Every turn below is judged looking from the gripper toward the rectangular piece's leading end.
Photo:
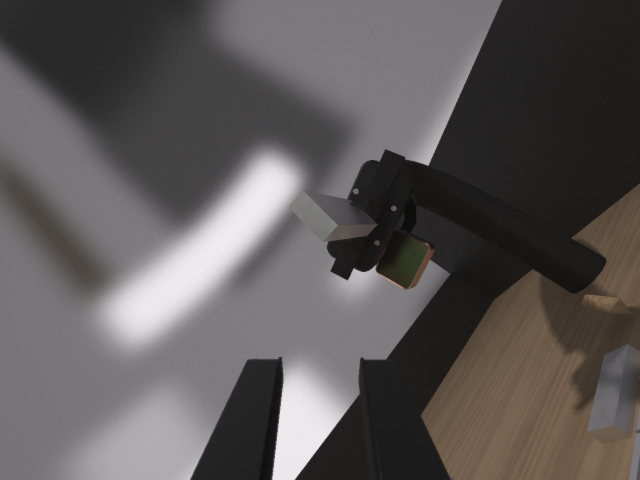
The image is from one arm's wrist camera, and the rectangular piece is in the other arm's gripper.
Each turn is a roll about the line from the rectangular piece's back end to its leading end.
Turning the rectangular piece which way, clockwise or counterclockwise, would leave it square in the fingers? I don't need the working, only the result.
Clockwise
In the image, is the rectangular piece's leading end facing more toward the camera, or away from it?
Toward
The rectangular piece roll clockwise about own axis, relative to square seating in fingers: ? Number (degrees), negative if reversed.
-18
